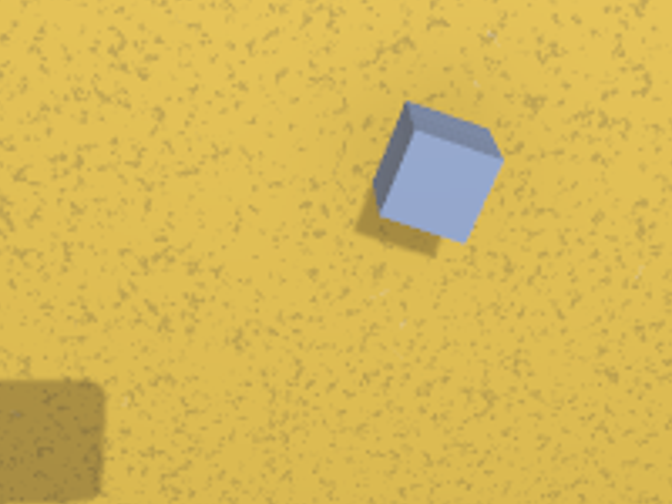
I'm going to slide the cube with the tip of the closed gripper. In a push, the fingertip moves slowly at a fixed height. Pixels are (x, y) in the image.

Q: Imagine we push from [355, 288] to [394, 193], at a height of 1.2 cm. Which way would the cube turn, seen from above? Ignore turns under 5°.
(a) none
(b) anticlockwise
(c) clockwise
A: c
